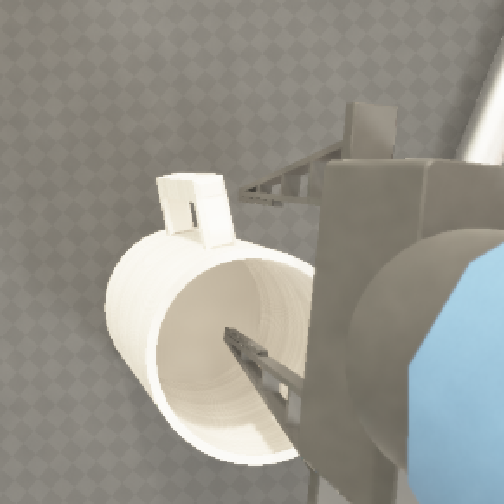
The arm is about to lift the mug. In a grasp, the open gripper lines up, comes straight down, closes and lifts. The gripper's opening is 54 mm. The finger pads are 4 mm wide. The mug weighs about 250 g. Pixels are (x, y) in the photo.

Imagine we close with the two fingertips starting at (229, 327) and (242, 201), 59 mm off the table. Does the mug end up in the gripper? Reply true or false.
true
